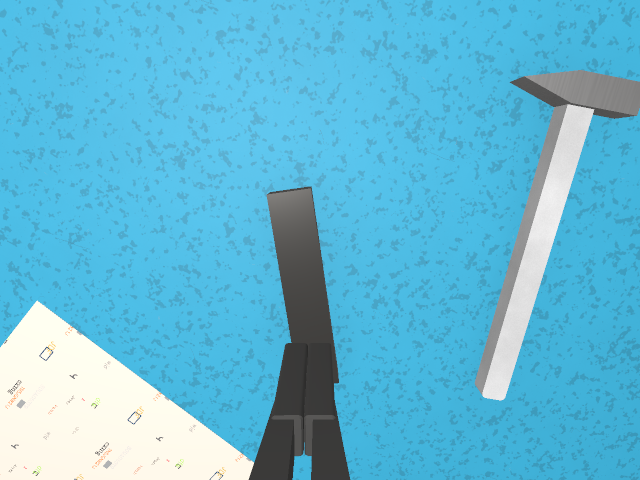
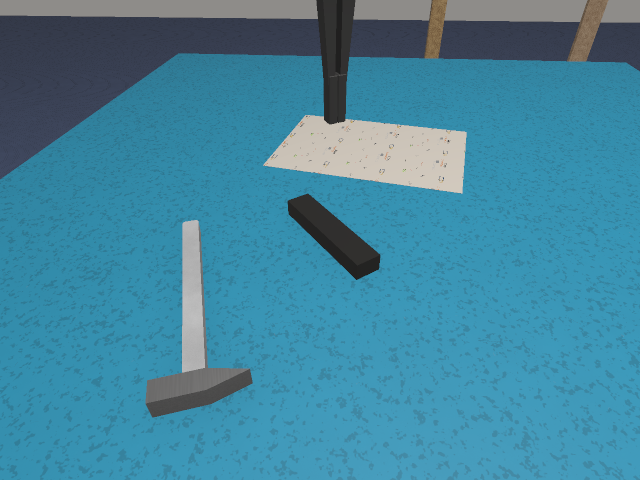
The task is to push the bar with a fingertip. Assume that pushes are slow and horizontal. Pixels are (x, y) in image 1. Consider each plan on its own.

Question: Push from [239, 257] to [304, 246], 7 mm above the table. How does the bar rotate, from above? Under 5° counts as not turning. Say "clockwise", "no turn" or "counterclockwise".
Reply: clockwise

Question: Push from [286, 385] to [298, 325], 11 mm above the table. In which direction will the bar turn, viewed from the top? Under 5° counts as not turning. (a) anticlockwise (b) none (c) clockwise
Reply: a

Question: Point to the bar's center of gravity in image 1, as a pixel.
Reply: [305, 288]

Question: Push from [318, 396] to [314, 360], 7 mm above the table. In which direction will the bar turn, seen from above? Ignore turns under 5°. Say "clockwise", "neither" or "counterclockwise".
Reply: neither

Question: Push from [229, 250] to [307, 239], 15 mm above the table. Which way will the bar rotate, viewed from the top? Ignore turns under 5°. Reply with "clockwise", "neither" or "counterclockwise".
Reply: clockwise

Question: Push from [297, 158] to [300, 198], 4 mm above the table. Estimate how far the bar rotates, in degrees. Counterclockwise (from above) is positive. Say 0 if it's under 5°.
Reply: 0

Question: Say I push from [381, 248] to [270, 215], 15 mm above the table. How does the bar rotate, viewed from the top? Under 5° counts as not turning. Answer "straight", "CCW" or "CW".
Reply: CCW

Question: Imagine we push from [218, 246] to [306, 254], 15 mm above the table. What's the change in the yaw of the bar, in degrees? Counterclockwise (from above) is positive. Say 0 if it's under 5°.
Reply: -20

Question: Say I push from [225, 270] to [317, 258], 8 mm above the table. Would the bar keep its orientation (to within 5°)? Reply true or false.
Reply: false

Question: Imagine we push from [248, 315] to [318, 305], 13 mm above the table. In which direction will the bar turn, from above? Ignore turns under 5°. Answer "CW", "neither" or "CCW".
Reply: CCW

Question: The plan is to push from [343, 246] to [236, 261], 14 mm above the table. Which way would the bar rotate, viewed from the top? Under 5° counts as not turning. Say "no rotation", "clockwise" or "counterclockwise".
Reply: counterclockwise

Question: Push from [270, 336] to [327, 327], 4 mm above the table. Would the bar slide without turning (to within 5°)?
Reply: No.
